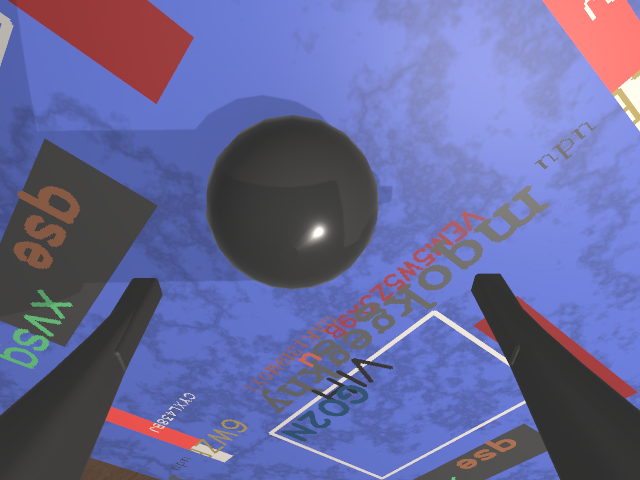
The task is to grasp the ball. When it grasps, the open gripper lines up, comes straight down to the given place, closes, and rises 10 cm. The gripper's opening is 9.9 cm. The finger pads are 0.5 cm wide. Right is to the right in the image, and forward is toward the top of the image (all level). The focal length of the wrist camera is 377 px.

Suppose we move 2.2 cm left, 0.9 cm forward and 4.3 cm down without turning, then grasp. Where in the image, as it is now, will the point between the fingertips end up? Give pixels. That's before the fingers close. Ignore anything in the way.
(261, 197)

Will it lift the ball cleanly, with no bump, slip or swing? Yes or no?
Yes
